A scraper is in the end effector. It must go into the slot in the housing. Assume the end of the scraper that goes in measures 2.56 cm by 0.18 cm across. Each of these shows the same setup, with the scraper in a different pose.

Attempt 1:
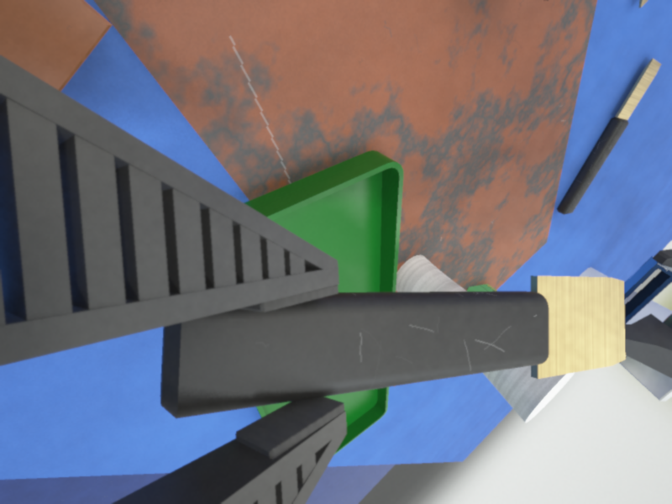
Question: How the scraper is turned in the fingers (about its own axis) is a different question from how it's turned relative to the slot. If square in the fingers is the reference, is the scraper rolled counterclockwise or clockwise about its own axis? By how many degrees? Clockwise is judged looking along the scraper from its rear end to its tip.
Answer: counterclockwise, 3.2 deg
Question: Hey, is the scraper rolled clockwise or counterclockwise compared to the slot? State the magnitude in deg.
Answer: counterclockwise, 40.0 deg
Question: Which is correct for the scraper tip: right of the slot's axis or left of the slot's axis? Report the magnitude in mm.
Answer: left, 1 mm
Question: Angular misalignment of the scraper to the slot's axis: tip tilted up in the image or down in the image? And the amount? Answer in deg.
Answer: down, 4.8 deg
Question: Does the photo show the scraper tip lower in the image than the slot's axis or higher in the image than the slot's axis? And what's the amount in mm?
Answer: lower, 3 mm
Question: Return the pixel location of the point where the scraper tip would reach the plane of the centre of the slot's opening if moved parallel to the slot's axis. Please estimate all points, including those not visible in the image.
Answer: (623, 312)
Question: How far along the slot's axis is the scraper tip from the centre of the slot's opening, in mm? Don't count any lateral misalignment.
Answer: Can't tell exactly when looking along the axis: about 0 to 16 mm. A side view would settle it.

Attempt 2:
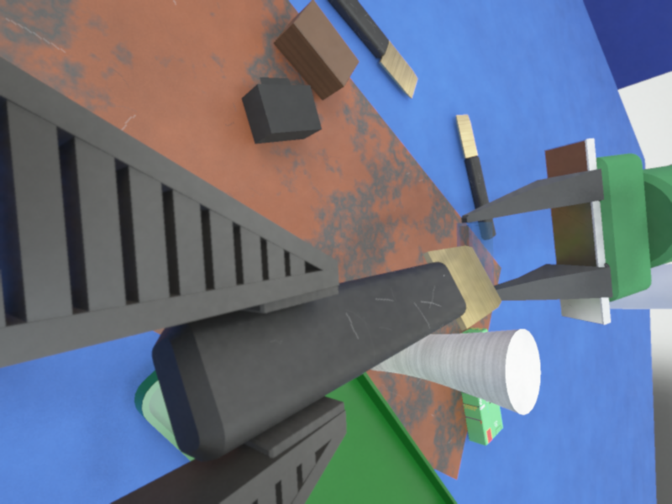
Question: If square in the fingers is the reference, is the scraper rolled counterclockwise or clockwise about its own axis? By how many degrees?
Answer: counterclockwise, 26.6 deg
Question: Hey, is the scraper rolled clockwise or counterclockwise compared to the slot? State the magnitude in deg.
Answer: counterclockwise, 26.6 deg
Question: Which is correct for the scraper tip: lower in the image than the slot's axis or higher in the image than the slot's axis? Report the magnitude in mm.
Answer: lower, 8 mm
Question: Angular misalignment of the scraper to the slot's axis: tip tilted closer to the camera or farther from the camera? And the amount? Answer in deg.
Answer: 0.0 deg
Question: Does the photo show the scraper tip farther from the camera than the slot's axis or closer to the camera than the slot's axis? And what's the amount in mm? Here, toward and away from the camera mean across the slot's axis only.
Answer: closer, 6 mm
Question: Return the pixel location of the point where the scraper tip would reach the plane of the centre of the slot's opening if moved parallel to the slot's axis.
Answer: (485, 274)
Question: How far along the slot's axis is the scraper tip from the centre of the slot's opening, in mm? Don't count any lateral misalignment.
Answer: 0 mm
